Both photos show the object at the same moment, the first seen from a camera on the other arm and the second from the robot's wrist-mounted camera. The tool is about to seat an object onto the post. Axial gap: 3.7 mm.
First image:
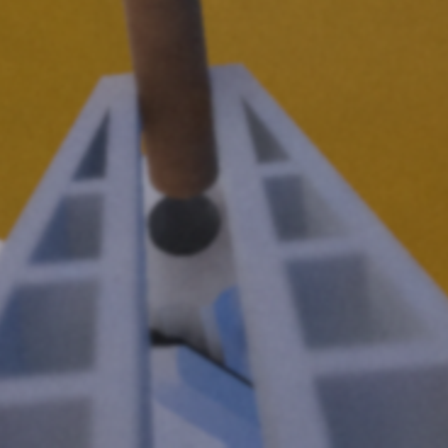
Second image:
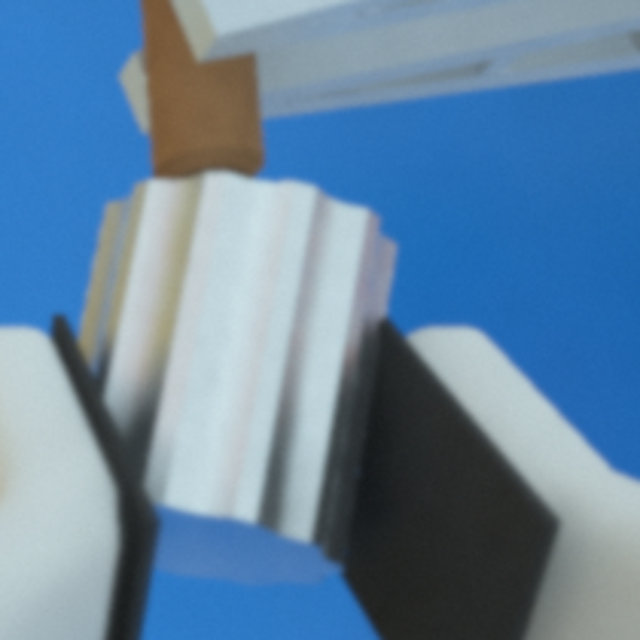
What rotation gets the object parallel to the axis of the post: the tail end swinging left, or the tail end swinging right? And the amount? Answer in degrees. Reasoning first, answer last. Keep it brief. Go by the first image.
Leading end at [183, 223]
10 mm back along its center line: [196, 278]
If it were straight, that would be at [193, 299]
The difference has a component of 5.0 px right
At about 10.24 px/mm, that's 5.0 / 10.24 = 0.5 mm
Its tail end leans asin(0.5 / 10) = 3° that way, so its leading end points left
Final answer: 3° left
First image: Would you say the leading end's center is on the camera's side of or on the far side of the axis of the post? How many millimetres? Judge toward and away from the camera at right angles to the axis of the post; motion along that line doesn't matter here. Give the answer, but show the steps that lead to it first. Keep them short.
The first image: leading end at [183, 223], post at [184, 179]
The second image: leading end at [245, 235], post at [209, 182]
Let g be the gap along the axis, d the offset away from the first image's camera, and s the offset to the right in the first image
s ≈ -0.6 mm
In the first image it looks 3.9 mm out along the axis: 0.74 g - 0.67 d = 3.9
In the second image it looks 1.9 mm across the axis (right is positive): -0.91 d - 0.41 s = 1.9
Solving: g = 3.6 mm, d = -1.8 mm
Final answer: 1.8 mm to the camera's side
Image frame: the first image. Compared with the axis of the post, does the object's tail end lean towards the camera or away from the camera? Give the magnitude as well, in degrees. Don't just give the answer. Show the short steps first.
Leading end at [183, 223]
10 mm back along its center line: [196, 278]
If it were straight, that would be at [193, 299]
The difference has a component of 18.7 px away from the camera
At about 7.87 px/mm, that's 18.7 / 7.87 = 2.4 mm
Its tail end leans asin(2.4 / 10) = 14° that way, so its leading end points towards the camera
Final answer: 14° away
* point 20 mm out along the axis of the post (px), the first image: [204, 331]
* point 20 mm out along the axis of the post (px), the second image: [234, 496]
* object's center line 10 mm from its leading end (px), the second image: [216, 388]
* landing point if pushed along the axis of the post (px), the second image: [241, 179]
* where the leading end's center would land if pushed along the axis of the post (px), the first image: [179, 193]
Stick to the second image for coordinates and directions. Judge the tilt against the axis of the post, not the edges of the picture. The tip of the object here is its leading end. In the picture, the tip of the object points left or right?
right
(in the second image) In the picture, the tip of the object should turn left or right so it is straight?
left
